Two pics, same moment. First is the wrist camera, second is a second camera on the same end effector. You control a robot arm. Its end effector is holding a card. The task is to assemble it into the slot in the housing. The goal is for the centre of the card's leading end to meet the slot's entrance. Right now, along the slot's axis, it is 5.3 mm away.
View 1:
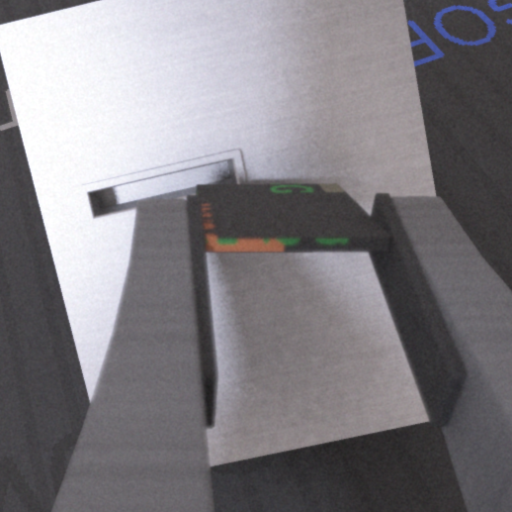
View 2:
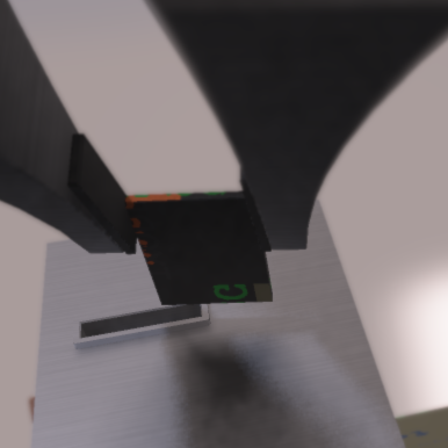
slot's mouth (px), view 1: [162, 188]
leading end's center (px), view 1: [266, 189]
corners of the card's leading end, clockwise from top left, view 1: [195, 184], [337, 183], [336, 195], [195, 196]
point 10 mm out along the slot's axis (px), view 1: [163, 194]
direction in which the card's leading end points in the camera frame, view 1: [0.04, -0.29, 0.96]
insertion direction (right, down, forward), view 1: [0.02, -0.17, 0.99]
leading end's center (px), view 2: [217, 300]
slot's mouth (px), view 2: [141, 319]
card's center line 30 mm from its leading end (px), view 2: [191, 203]
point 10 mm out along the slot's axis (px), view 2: [131, 287]
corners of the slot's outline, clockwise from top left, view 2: [80, 322], [199, 301], [201, 315], [80, 337]
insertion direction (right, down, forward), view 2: [0.03, 0.73, 0.69]
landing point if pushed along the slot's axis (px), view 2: [220, 316]
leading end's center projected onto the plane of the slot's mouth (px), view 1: [261, 186]
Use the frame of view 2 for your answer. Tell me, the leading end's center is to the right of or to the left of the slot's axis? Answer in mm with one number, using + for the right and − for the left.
16.9
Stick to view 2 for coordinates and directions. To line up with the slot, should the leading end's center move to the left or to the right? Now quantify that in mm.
left, 16.9 mm
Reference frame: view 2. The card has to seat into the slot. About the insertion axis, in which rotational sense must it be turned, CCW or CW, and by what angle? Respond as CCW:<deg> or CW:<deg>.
CCW:12
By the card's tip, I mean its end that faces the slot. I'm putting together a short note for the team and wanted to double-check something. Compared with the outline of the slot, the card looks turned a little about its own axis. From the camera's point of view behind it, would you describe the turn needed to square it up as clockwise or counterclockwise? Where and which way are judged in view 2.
Counterclockwise
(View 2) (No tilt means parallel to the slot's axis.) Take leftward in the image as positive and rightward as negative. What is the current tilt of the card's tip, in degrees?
-3°
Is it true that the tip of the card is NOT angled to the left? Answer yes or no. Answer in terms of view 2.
yes
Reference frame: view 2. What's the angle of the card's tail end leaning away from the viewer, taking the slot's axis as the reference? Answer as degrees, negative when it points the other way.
-7
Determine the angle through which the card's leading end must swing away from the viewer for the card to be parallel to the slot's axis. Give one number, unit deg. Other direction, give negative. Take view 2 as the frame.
-7
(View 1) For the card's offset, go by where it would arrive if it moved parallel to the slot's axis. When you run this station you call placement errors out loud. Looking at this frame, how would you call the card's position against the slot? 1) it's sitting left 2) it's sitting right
2
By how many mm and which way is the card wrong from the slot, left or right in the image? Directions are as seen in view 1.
17.6 mm right
